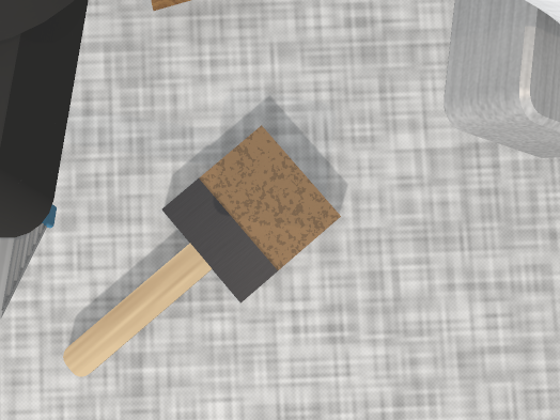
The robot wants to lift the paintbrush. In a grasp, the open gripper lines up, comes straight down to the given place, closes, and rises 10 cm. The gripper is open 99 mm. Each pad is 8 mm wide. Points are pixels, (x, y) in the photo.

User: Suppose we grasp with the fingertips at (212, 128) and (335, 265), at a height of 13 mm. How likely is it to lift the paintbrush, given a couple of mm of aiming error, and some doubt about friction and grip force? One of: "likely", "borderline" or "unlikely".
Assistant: borderline
